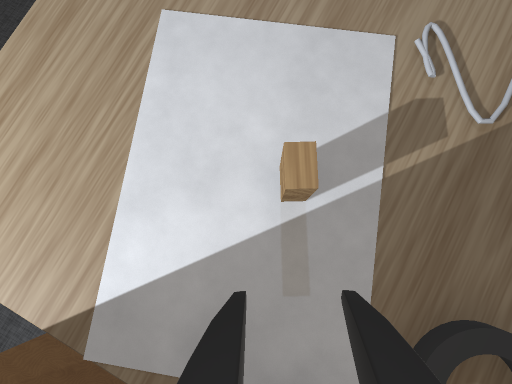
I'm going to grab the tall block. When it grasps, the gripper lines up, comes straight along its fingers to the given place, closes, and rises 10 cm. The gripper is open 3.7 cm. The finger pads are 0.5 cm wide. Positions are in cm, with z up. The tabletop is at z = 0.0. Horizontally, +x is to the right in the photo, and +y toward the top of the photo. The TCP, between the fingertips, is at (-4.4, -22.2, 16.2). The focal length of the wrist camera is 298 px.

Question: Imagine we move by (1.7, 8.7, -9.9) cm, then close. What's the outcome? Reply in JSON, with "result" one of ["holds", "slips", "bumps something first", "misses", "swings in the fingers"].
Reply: {"result": "holds"}

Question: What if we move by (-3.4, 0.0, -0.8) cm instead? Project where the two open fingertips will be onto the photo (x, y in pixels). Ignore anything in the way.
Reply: (168, 290) and (255, 289)

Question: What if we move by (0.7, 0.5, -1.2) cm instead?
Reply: (265, 277) and (351, 276)

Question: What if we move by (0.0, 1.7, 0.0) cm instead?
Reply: (246, 250) and (339, 249)

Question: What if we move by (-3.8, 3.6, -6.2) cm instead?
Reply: (191, 214) and (251, 213)

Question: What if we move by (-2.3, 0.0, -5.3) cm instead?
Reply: (211, 277) and (276, 276)

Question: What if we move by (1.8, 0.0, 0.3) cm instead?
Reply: (293, 296) and (393, 295)

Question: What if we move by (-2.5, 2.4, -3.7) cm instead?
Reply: (203, 235) and (273, 233)
